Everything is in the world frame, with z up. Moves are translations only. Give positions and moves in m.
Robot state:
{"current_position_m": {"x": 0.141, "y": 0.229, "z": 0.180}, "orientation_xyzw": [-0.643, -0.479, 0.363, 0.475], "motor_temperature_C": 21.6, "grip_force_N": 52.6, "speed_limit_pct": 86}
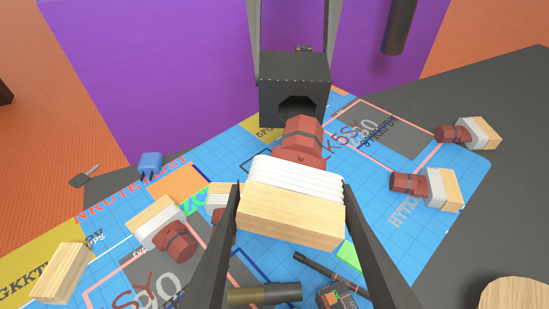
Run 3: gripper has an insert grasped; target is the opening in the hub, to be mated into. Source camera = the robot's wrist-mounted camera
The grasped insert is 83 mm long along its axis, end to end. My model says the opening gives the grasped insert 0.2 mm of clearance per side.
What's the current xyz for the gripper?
{"x": 0.141, "y": 0.229, "z": 0.180}
